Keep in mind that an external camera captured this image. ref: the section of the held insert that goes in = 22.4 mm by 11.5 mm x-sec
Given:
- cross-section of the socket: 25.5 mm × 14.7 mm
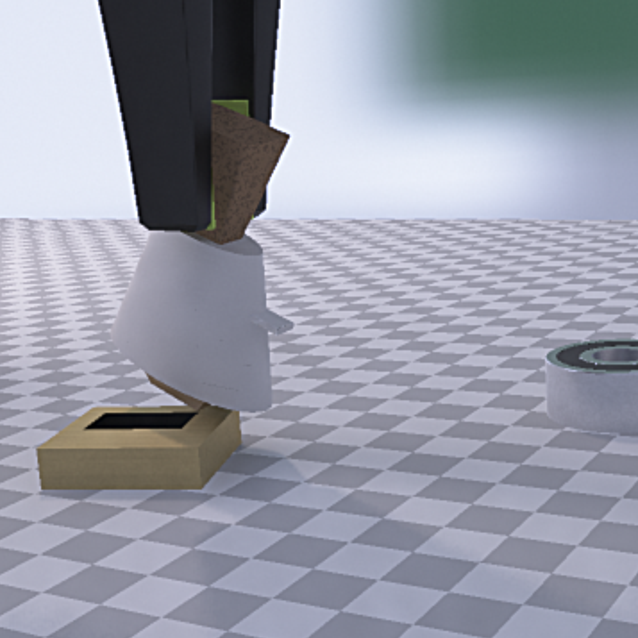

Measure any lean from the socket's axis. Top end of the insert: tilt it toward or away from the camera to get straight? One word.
away
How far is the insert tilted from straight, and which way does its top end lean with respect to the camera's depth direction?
17 degrees, top end toward the camera
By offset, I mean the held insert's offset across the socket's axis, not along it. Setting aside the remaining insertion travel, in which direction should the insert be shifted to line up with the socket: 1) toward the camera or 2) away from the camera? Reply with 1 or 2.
1
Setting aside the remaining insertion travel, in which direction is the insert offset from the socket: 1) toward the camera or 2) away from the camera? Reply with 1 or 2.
2
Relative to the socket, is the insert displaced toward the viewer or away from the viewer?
Away from the viewer
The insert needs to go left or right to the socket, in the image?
Left
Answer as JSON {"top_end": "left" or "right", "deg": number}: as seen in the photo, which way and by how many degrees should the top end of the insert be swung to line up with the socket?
{"top_end": "left", "deg": 12}
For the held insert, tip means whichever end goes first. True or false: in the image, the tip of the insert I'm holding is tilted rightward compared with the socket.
False
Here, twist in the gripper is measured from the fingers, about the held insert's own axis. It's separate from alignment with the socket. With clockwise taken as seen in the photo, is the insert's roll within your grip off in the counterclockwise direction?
No
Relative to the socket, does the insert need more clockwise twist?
No.
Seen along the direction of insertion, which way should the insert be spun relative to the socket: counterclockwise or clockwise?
It should be spun counterclockwise.
